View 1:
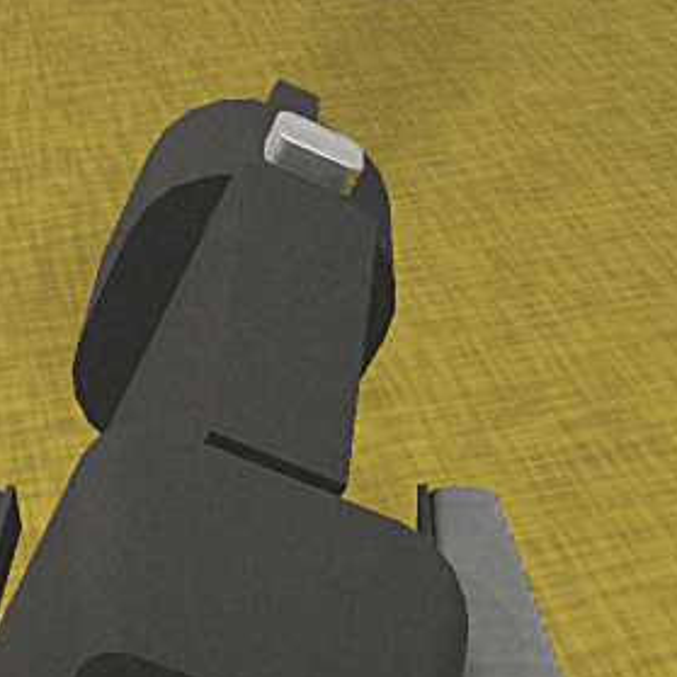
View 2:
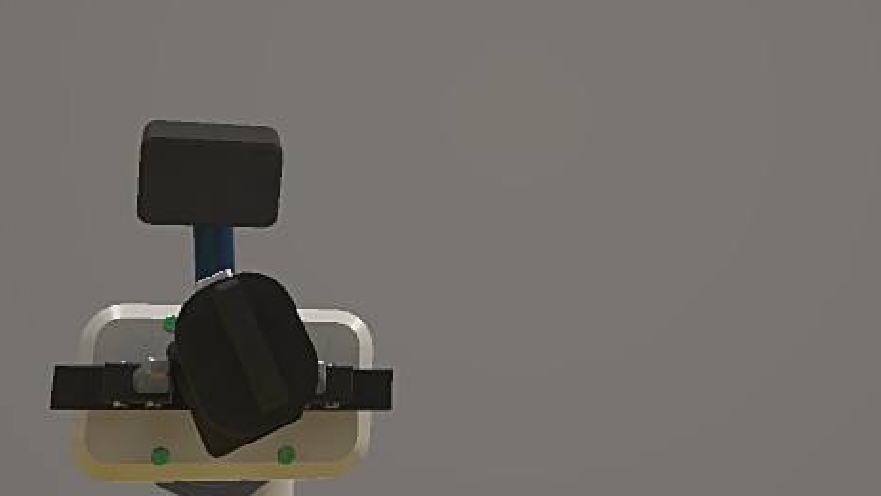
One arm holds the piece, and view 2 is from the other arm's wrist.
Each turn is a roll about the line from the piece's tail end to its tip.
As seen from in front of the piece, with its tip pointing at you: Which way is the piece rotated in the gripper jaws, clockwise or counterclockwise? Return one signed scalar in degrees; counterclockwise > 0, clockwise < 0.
+27
